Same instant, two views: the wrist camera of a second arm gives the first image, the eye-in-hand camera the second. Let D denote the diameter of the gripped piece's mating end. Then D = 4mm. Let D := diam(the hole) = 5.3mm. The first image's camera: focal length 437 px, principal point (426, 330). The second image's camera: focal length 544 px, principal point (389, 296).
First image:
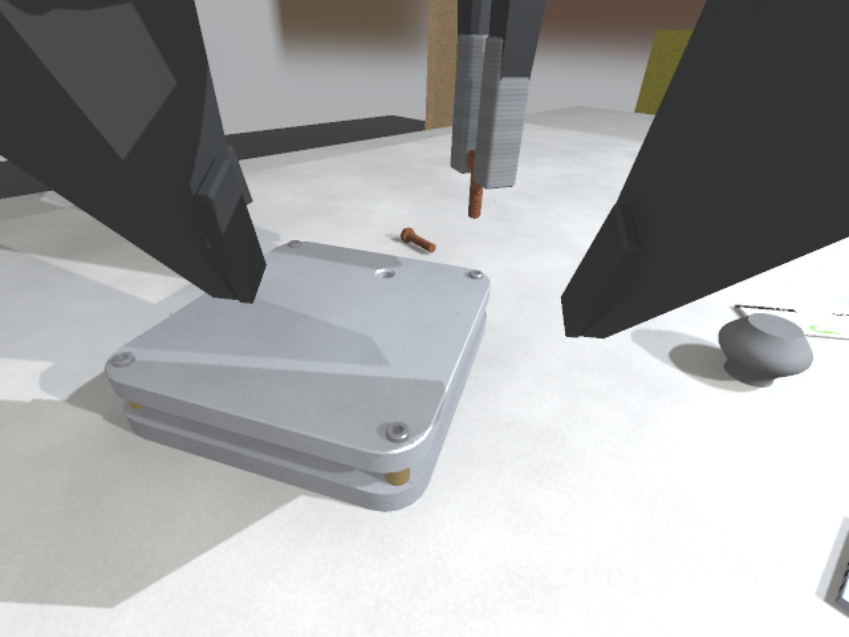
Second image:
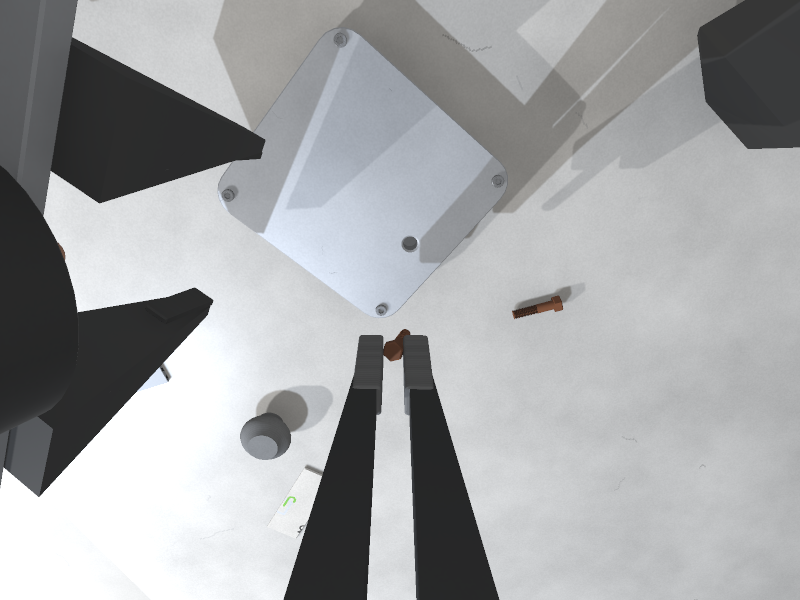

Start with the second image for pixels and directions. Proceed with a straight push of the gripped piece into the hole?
No. Tilt the gripped piece's tail end 13° right and 11° away from the camera, pivoting on its tip. Move the gripped piece 0.0057 m right and 0.0283 m toward the camera. Then push it straight in.
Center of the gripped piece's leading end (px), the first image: (474, 215)
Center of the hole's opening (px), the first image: (384, 273)
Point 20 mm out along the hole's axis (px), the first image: (383, 210)
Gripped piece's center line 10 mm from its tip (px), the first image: (476, 186)
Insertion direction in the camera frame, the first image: [-0.04, 0.83, 0.56]
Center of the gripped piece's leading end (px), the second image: (405, 334)
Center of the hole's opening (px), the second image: (410, 243)
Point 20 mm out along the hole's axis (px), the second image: (413, 262)
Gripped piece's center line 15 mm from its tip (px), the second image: (395, 347)
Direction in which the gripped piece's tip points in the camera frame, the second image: [0.24, -0.23, 0.94]
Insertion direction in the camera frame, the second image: [-0.01, -0.39, 0.92]
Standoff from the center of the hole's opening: 0.0167 m
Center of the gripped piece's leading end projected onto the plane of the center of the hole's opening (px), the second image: (403, 314)
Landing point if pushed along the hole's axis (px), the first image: (469, 264)
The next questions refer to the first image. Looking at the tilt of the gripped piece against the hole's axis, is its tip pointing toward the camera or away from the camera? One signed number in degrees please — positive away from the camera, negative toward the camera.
17
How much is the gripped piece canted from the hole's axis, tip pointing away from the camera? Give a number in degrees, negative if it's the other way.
17
